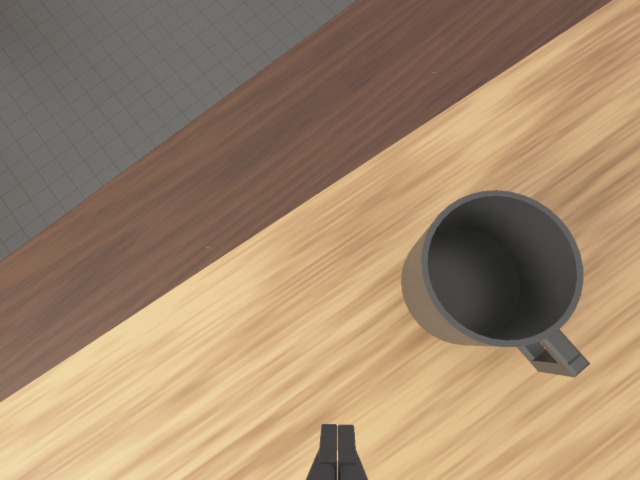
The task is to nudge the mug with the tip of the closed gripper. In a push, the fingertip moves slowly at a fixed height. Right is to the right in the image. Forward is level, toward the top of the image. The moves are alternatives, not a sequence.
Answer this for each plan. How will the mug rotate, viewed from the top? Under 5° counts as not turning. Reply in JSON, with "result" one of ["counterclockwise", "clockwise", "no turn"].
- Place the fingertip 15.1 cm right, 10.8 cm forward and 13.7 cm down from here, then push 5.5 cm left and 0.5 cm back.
{"result": "counterclockwise"}
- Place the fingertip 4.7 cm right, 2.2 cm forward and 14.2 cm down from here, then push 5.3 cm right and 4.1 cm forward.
{"result": "counterclockwise"}
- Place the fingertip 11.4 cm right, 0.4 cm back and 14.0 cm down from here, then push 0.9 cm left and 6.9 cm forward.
{"result": "counterclockwise"}
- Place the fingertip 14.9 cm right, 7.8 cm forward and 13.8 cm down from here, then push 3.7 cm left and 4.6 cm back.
{"result": "clockwise"}
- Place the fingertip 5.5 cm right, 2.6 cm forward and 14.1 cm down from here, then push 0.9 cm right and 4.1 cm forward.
{"result": "clockwise"}
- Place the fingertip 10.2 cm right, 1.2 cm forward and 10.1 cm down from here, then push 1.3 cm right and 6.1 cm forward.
{"result": "counterclockwise"}
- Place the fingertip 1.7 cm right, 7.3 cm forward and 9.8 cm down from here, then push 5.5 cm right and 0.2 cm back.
{"result": "no turn"}
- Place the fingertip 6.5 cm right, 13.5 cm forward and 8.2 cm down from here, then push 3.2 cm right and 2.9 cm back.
{"result": "clockwise"}
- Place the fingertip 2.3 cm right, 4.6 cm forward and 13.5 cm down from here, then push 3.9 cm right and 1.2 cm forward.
{"result": "no turn"}
